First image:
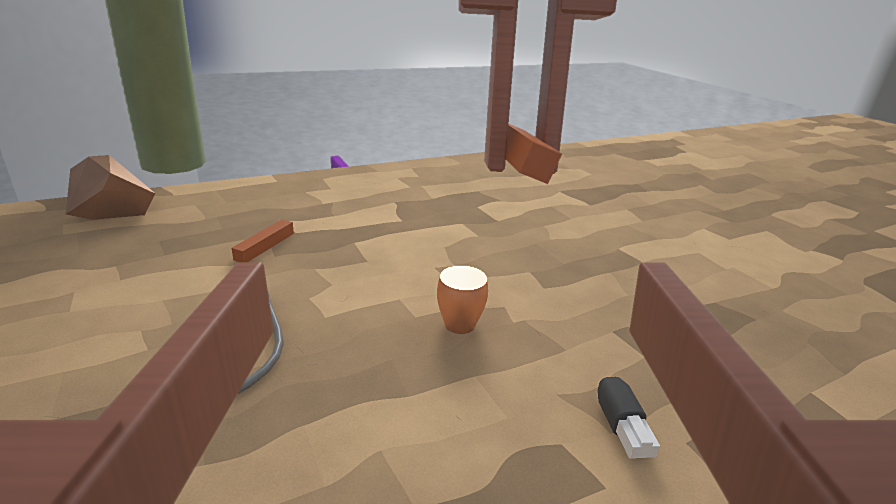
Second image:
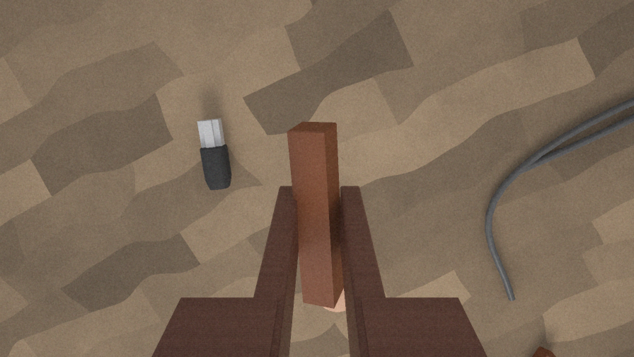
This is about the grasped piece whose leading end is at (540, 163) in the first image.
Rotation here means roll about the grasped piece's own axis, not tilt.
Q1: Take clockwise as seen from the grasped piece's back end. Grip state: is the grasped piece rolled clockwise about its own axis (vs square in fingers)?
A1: no
